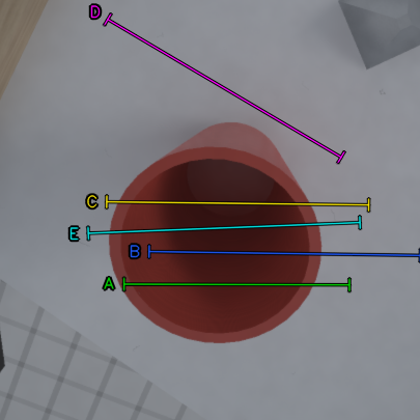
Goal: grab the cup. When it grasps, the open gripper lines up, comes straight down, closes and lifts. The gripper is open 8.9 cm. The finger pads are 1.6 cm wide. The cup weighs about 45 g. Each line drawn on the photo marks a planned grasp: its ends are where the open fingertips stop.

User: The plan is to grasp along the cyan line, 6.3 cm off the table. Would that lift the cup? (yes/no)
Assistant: yes
